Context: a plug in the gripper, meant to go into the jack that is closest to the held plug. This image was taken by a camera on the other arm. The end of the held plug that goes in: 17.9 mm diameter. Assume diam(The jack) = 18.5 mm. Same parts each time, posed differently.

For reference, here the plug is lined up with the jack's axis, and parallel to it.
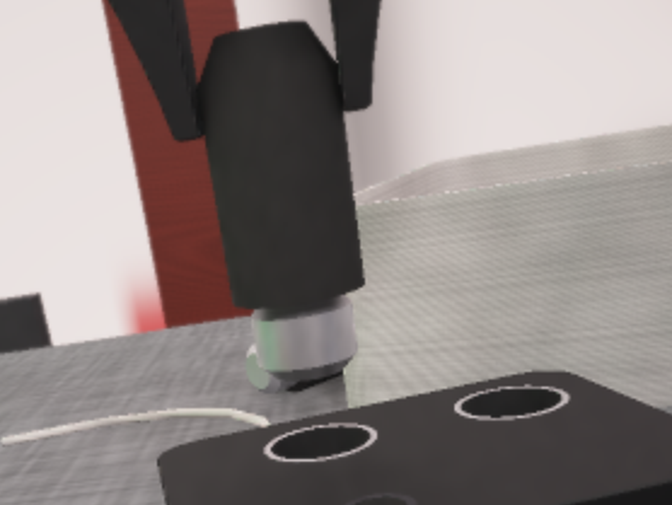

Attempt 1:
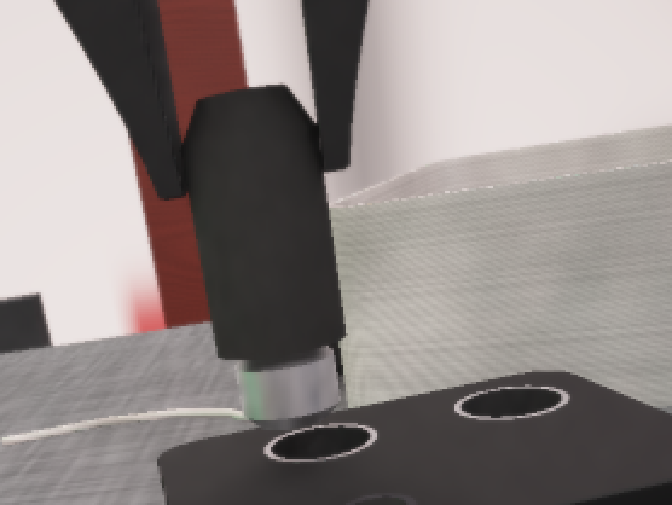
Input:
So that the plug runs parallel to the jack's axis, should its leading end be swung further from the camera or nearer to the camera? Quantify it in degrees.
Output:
2 deg further
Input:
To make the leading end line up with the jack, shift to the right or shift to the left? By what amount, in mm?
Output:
4.3 mm right
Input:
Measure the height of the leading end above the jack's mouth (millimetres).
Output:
4.9

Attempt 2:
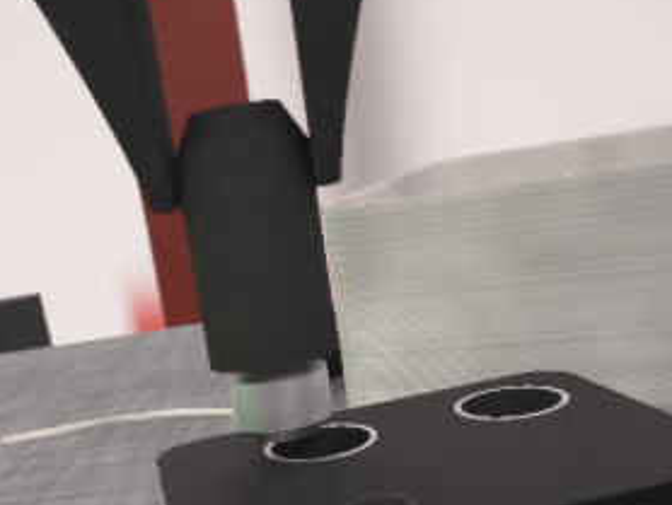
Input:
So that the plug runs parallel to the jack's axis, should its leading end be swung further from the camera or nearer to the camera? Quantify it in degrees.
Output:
2 deg further
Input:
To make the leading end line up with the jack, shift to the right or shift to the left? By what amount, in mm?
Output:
5.9 mm right
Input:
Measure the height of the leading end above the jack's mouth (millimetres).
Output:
2.9
